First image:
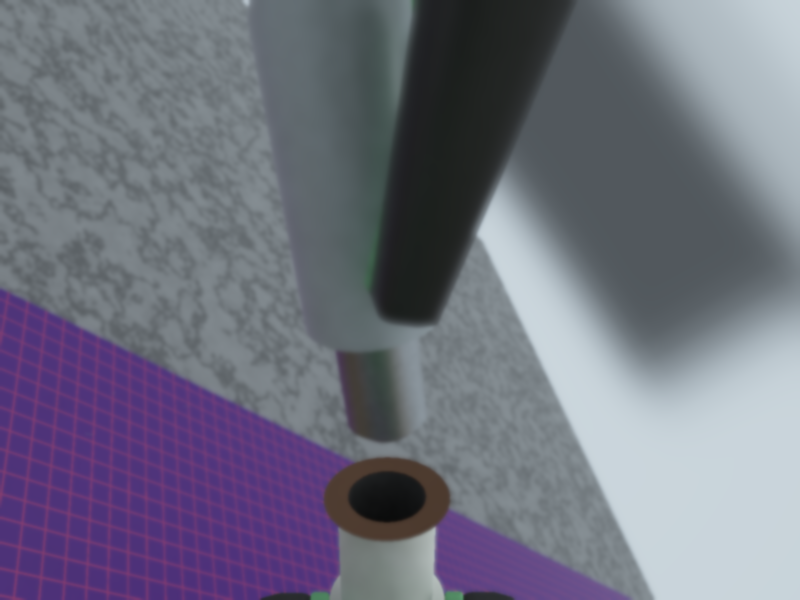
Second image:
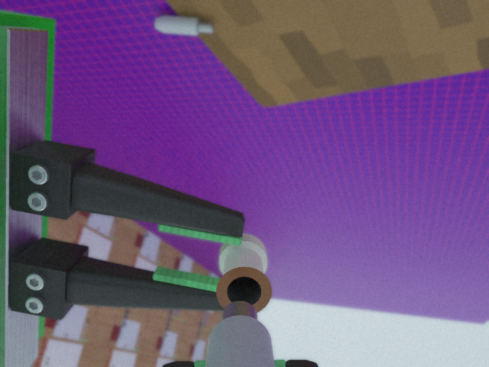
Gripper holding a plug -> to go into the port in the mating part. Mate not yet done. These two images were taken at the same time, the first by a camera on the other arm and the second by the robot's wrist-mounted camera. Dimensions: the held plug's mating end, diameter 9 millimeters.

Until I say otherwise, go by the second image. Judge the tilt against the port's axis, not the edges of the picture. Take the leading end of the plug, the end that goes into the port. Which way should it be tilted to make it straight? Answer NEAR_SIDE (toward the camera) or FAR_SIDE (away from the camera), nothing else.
NEAR_SIDE
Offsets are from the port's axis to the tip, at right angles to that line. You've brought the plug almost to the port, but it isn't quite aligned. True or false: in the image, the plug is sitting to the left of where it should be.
True
